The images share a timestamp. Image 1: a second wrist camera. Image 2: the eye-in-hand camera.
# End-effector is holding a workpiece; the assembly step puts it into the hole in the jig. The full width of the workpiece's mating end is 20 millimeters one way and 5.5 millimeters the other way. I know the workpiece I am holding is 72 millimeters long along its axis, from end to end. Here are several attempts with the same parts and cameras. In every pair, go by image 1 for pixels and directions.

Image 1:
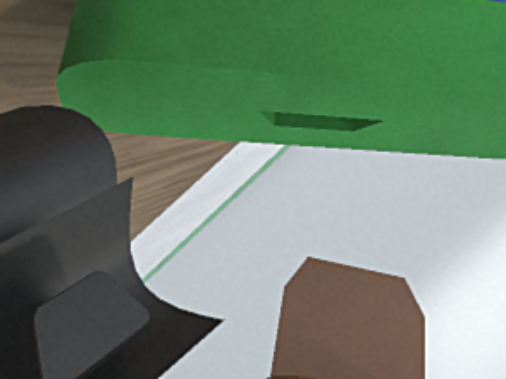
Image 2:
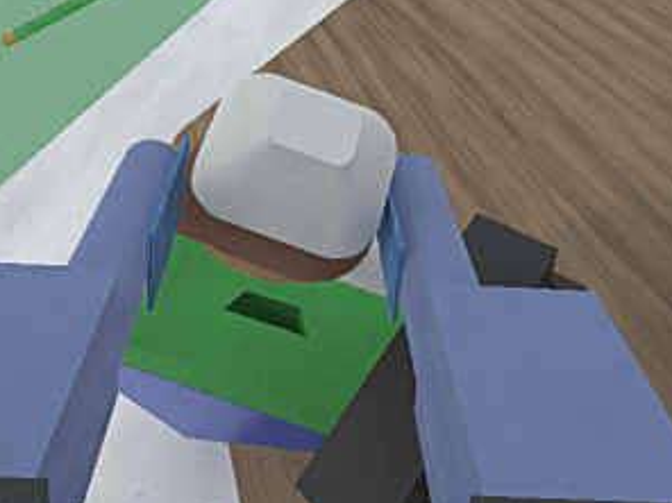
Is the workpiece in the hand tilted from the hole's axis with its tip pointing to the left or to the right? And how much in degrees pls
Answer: 8° right
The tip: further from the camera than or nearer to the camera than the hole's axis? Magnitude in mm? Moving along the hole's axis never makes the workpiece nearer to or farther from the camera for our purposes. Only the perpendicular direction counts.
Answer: 2.3 mm further
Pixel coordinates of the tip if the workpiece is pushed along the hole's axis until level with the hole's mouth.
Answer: (346, 126)

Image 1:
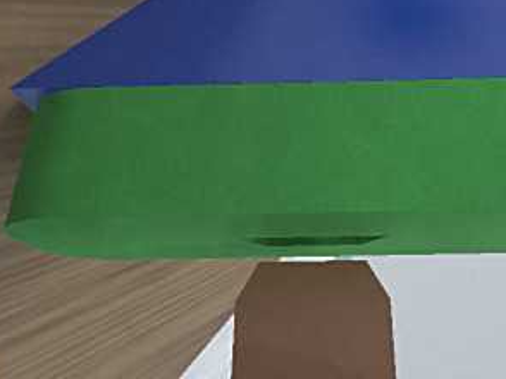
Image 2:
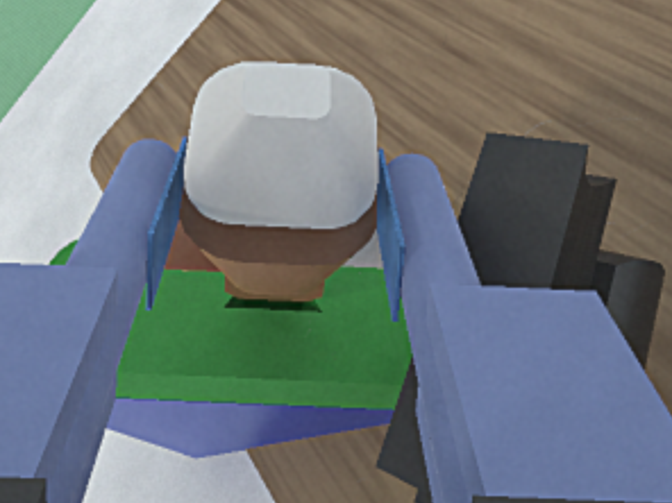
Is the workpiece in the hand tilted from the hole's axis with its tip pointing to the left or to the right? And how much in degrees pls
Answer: 0°
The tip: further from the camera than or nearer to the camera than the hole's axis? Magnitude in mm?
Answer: 0.0 mm
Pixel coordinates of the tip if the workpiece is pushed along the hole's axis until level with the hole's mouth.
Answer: (312, 241)

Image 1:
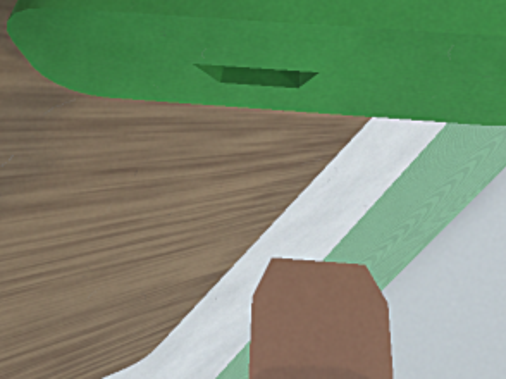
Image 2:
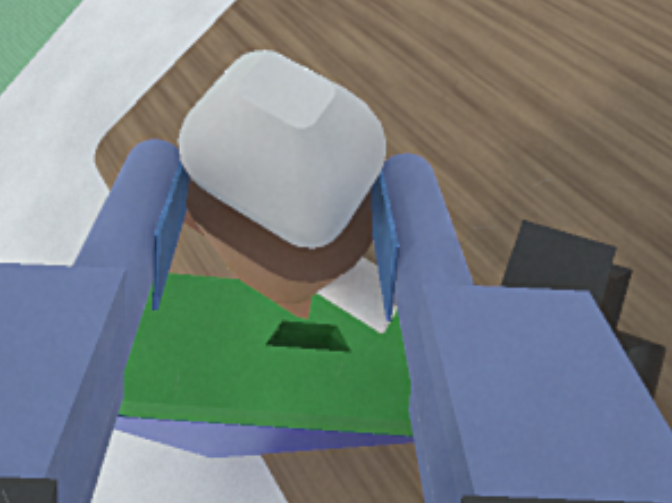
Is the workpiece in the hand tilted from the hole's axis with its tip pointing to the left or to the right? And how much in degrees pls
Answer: 6° left
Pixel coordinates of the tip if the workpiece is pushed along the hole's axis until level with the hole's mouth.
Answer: (329, 84)

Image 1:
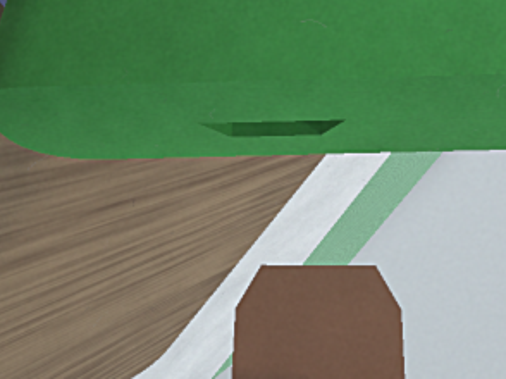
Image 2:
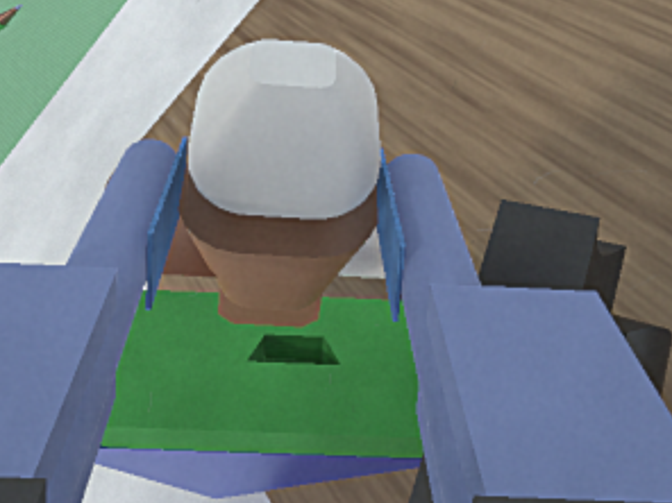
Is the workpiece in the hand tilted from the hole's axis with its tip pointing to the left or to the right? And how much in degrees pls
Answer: 1° right
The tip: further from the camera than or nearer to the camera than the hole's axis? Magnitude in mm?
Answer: 0.2 mm nearer
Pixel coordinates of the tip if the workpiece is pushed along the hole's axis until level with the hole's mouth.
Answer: (317, 128)
